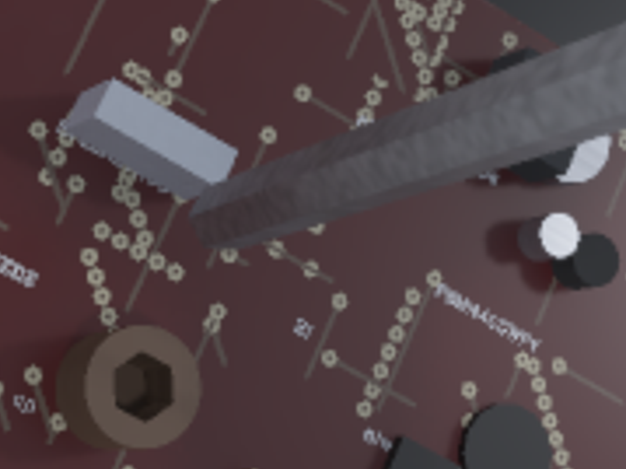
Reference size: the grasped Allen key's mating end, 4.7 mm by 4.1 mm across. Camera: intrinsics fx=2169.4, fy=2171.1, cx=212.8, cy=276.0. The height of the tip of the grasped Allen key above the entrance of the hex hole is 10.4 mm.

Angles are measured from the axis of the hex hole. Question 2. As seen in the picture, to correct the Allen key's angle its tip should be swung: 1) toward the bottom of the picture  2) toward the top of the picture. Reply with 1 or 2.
2

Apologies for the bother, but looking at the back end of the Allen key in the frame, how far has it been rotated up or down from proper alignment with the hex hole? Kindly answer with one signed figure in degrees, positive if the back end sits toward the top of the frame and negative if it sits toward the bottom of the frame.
+1.6°

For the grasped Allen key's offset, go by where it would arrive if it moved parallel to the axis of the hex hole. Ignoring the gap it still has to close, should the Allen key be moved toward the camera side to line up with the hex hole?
Yes

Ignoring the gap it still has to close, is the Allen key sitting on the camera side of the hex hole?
No

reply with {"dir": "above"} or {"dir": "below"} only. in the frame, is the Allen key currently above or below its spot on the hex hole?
{"dir": "above"}

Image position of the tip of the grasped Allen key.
(218, 219)

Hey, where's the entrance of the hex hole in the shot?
(143, 386)

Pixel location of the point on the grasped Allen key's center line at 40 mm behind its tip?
(527, 111)

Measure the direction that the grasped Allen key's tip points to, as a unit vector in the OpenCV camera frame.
[-0.38, 0.11, 0.92]

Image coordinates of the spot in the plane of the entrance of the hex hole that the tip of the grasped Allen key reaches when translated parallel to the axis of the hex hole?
(162, 235)
